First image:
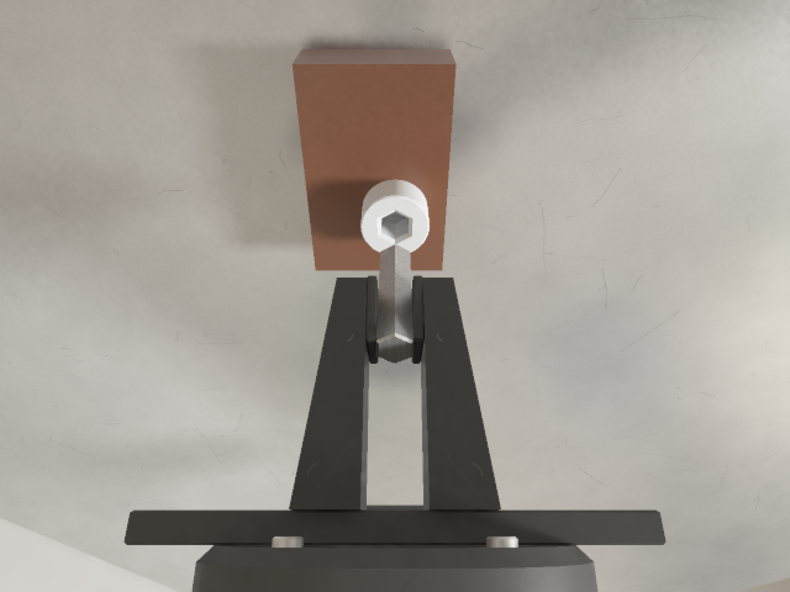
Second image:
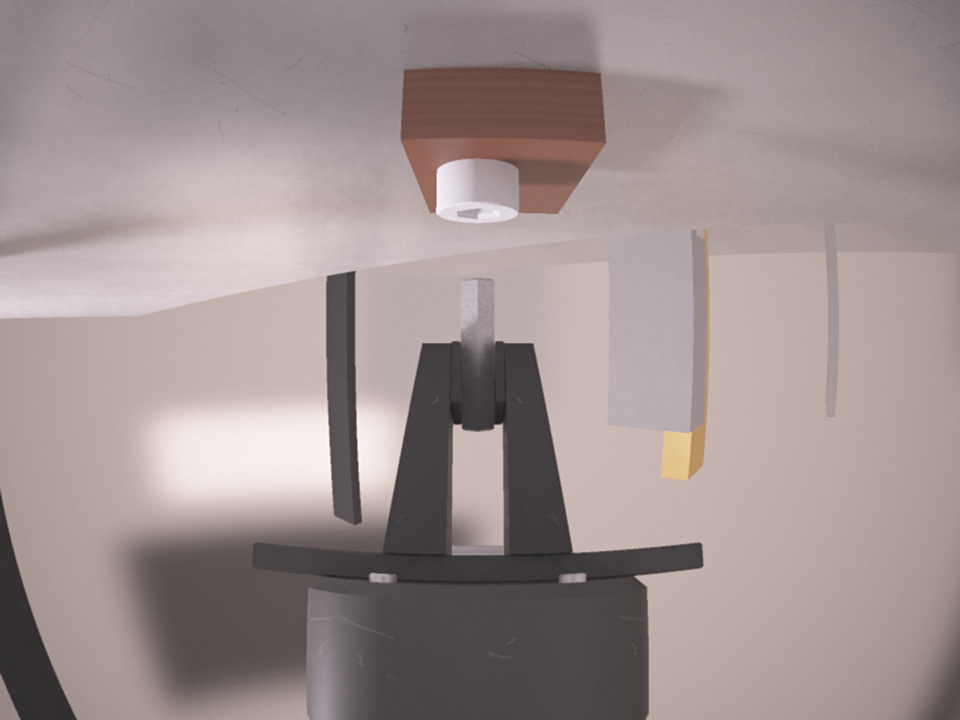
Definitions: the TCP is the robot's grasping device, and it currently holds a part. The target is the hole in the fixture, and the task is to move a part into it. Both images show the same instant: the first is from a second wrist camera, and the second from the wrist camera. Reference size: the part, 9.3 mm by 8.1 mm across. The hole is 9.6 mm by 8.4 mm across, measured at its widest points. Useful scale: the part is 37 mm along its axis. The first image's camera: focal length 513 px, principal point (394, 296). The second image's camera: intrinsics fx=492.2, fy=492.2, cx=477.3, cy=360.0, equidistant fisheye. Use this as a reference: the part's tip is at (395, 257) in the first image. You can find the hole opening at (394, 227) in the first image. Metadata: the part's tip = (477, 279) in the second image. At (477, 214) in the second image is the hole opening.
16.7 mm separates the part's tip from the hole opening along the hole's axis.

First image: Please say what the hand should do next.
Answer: It's lined up and straight, so guide it straight in.
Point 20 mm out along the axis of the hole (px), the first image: (394, 264)
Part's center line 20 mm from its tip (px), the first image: (395, 301)
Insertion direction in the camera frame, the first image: [0.00, -0.60, 0.80]
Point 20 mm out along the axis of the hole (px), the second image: (477, 292)
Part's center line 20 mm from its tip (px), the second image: (477, 360)
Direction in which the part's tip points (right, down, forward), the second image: [0.00, -1.00, -0.06]
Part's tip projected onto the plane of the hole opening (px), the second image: (477, 214)
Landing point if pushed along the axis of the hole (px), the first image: (395, 227)
